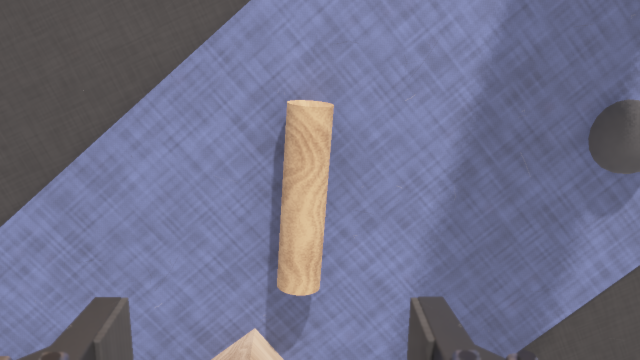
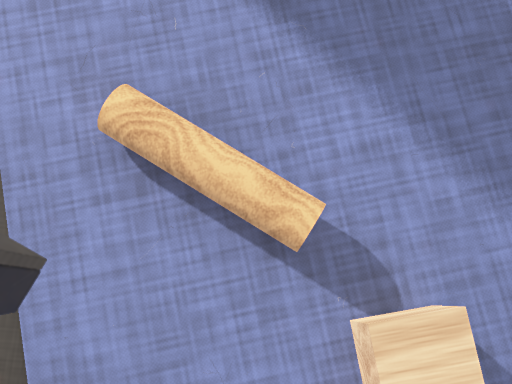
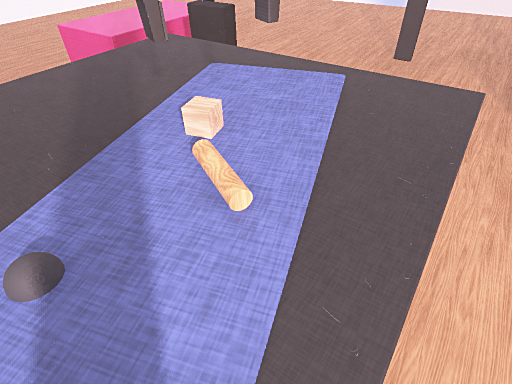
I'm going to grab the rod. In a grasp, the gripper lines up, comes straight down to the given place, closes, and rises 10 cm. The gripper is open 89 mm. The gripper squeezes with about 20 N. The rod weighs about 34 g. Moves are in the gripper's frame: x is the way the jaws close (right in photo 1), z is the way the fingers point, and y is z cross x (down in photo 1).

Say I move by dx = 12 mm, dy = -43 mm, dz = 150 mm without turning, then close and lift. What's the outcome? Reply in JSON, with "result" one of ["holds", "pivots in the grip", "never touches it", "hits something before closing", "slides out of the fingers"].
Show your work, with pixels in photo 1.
Open fingertips: (227, 119) and (385, 120)
Their height above the table: 6 mm
Way in: clear.
The fingers overlap it by 19 mm from their tips.
Width at the pads: 26 mm
Once gripped, the pads press on it head-on.
Weight: about 34 g
Center of mass: (304, 198), 47 mm horizontally from the middle of where it's gripped
The pads can hold that.
Answer: {"result": "holds"}

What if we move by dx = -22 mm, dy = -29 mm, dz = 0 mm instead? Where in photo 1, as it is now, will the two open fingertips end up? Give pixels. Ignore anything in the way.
(50, 242) and (341, 243)
